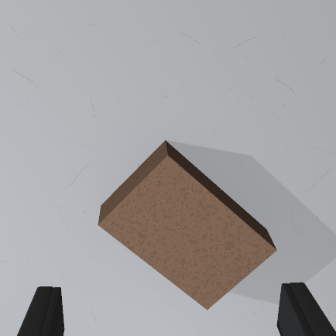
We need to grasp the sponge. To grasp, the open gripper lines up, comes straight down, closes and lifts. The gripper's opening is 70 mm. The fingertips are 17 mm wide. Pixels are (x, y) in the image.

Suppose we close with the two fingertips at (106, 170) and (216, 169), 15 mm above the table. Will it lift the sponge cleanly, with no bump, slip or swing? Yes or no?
No
